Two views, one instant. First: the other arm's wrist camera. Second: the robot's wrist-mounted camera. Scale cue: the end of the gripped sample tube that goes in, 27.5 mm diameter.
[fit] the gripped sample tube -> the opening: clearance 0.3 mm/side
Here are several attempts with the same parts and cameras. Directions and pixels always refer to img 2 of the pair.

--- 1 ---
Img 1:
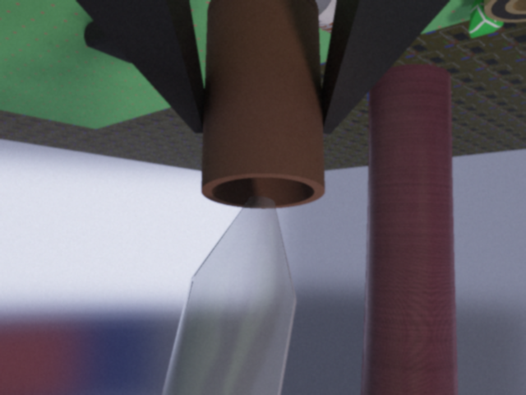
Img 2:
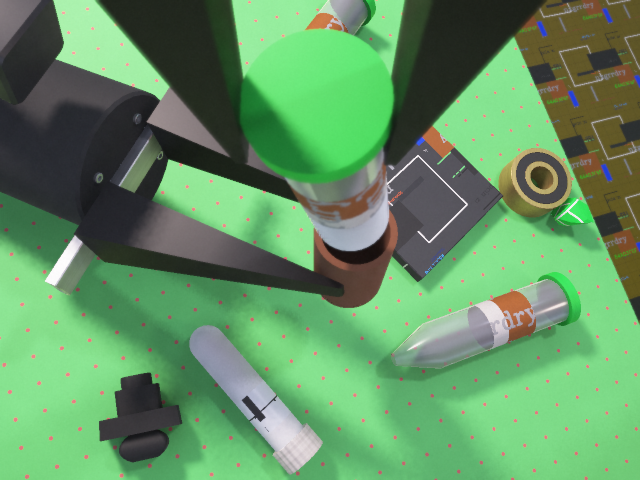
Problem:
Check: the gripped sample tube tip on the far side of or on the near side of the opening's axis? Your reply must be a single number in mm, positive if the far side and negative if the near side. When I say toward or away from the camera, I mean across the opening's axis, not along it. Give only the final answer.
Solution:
-0.2
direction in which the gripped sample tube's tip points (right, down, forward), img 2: [0.13, 0.22, 0.97]
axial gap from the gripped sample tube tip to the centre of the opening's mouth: 2.1 mm

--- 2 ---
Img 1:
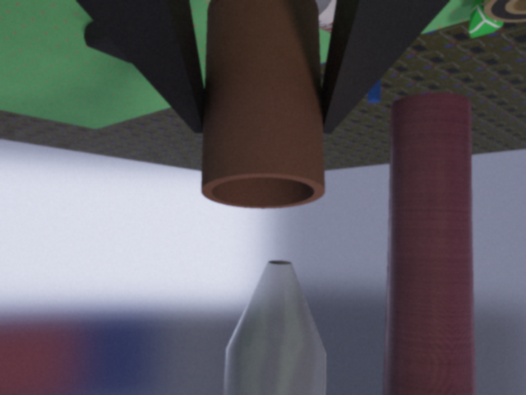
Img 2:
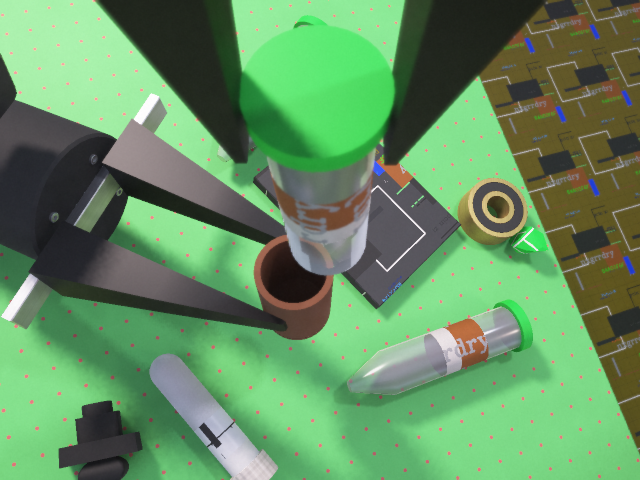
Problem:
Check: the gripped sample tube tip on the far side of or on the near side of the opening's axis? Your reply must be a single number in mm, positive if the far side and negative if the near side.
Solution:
-1.5
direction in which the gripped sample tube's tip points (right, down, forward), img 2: [0.04, 0.34, 0.94]
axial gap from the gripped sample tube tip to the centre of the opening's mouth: 17.0 mm

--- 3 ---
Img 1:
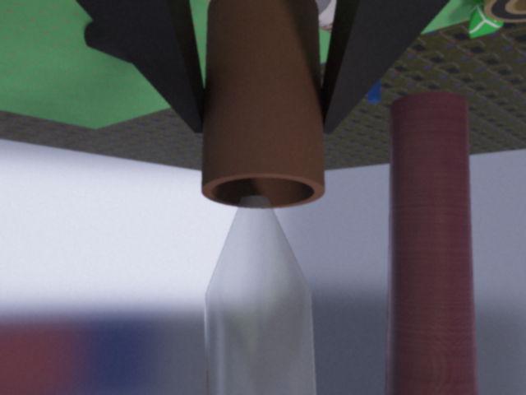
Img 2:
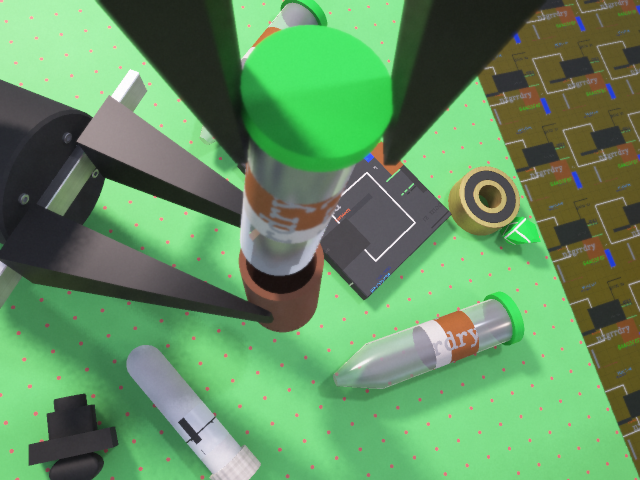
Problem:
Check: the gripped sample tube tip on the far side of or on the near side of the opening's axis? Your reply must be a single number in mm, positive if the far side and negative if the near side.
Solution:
-0.7
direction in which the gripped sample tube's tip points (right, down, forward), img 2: [-0.16, 0.34, 0.93]
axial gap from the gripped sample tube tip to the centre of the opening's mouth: 2.0 mm
